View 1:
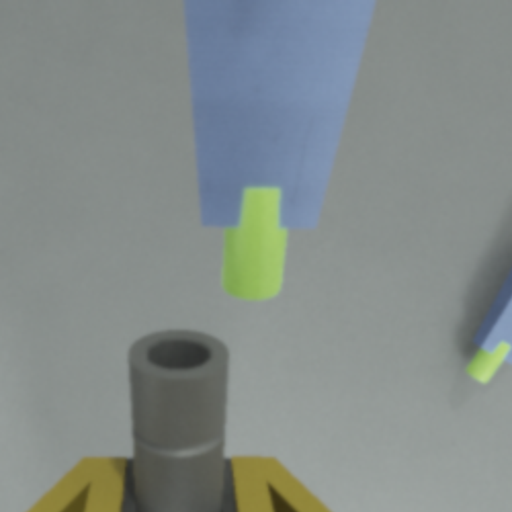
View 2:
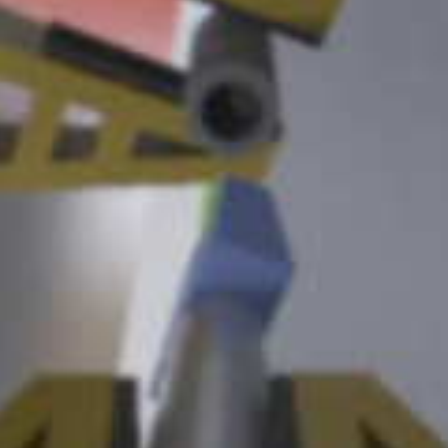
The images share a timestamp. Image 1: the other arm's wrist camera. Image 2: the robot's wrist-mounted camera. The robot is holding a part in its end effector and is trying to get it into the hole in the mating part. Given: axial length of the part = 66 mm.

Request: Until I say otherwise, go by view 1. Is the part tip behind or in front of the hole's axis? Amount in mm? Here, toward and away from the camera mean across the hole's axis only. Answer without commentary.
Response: 2.7 mm behind

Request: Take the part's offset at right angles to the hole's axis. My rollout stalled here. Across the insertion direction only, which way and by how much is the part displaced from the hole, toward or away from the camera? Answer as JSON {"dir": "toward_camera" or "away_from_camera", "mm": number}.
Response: {"dir": "away_from_camera", "mm": 2.7}

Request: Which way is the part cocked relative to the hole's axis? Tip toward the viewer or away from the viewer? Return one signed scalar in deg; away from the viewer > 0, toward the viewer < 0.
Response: 1

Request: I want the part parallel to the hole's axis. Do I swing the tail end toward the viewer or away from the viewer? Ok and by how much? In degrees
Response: 1 degree away

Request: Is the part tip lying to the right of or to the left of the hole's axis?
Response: Right

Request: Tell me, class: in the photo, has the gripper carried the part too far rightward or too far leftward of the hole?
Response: It has carried it too far rightward.

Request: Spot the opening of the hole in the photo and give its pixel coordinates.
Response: (178, 353)

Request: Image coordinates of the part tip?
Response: (250, 287)

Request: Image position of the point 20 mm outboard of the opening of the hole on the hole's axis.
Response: (177, 95)

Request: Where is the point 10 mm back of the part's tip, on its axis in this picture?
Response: (261, 164)

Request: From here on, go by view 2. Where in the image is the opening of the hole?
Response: (231, 112)

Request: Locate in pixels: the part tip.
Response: (230, 201)

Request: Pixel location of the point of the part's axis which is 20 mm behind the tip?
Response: (222, 296)

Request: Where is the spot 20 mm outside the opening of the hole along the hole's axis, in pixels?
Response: (231, 188)

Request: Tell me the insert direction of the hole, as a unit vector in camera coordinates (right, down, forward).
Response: [-0.01, -0.49, 0.87]

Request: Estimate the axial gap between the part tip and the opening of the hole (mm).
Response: 5.0

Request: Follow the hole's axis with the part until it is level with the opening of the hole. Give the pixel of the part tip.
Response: (230, 182)

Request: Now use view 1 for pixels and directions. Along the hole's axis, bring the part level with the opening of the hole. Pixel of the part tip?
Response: (247, 340)

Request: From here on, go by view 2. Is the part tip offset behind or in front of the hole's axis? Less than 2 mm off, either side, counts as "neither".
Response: Behind

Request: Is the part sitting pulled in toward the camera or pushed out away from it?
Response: Pushed out away from the camera, 6.7 mm.
